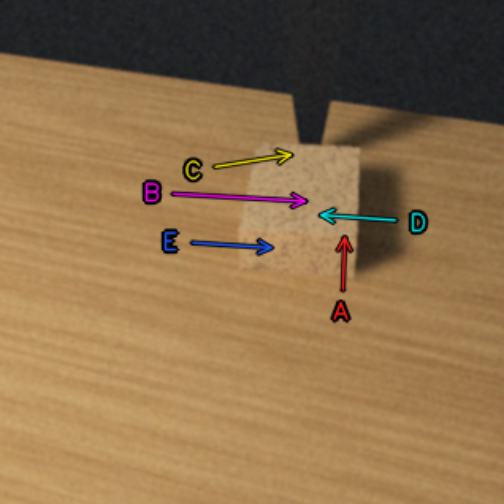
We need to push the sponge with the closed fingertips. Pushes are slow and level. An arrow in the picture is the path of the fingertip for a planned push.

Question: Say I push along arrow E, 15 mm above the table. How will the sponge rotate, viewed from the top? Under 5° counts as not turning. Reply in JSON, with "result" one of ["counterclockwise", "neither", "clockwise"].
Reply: {"result": "counterclockwise"}
